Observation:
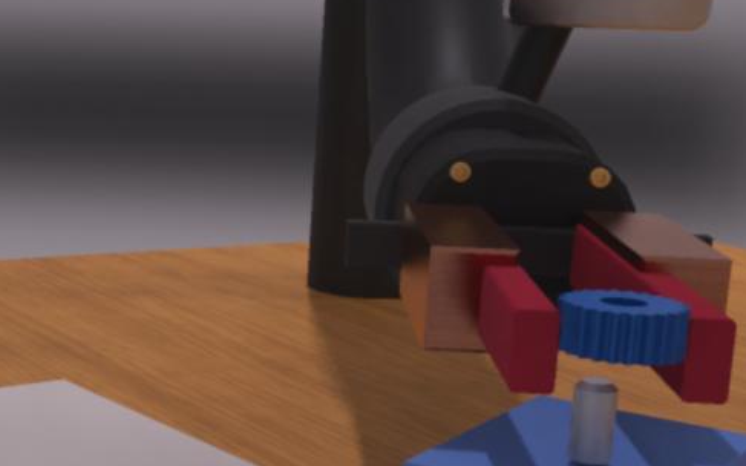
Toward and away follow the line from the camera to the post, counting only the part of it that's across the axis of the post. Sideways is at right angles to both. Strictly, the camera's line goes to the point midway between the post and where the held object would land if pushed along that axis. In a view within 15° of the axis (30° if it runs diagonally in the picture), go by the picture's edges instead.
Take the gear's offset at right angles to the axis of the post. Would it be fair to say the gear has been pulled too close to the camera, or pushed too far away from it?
pulled
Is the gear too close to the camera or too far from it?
Too close
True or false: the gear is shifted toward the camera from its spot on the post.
True
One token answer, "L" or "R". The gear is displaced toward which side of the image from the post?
R
